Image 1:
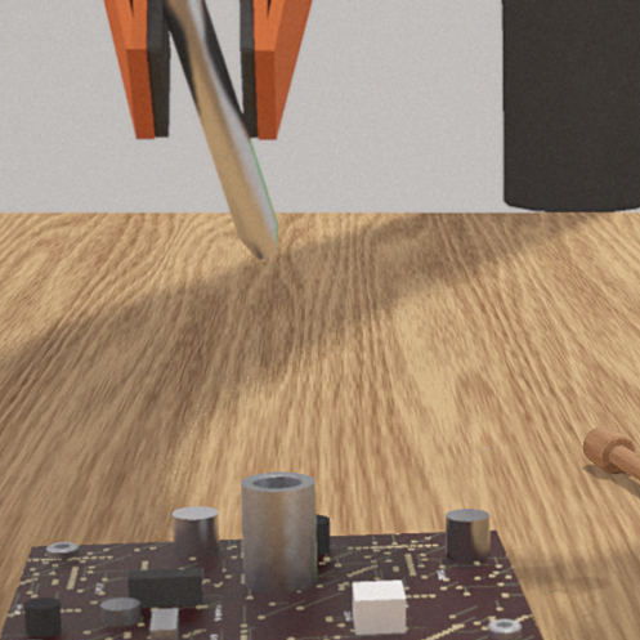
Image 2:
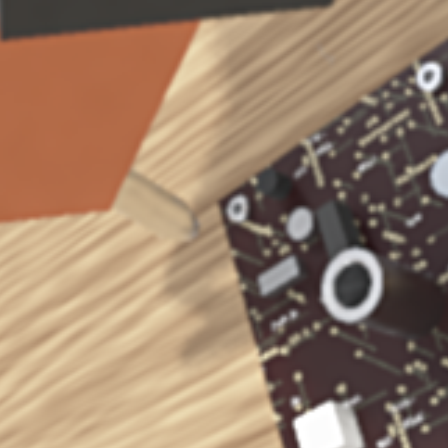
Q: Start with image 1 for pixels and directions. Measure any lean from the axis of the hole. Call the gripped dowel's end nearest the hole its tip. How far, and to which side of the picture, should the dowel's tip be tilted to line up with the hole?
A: 16° to the left
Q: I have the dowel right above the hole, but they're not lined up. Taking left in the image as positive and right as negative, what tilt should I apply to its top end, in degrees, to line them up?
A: -16°
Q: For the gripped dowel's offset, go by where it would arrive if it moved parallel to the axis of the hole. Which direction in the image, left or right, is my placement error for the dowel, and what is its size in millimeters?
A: Left, 0.6 mm
